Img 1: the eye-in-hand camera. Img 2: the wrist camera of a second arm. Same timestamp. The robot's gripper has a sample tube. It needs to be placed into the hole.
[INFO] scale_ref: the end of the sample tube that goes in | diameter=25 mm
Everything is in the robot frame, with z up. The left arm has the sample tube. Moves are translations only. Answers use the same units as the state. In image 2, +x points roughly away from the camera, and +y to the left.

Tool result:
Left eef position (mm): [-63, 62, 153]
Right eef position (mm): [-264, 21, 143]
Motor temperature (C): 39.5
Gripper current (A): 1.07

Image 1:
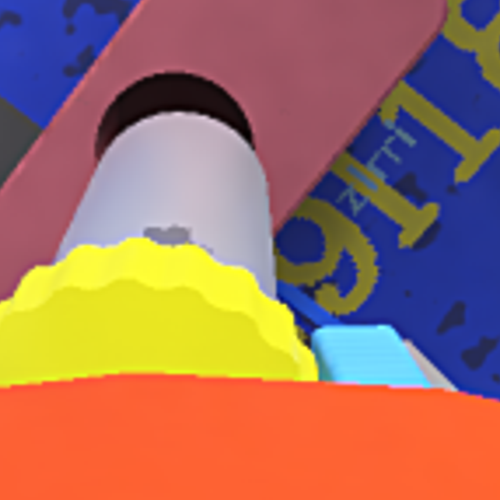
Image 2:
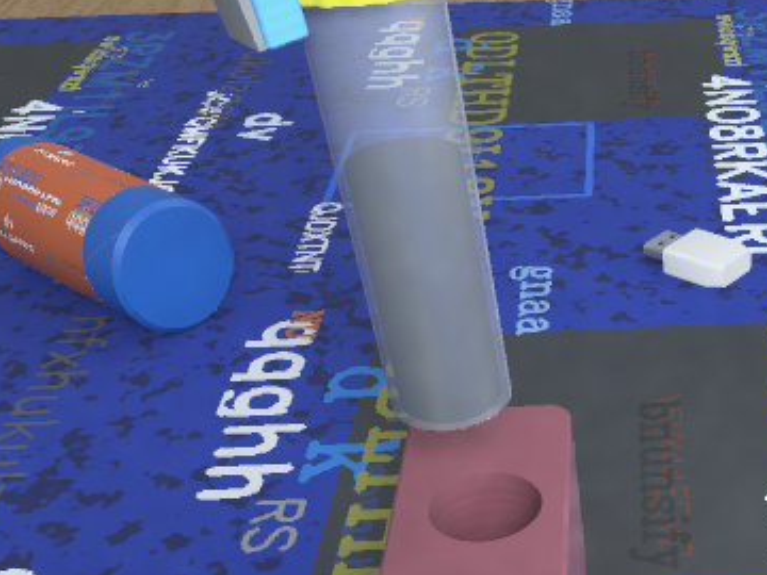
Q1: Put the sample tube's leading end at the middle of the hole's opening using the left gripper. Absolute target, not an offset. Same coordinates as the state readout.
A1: [-63, 59, 126]
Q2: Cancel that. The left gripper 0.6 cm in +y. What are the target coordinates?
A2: [-63, 68, 153]
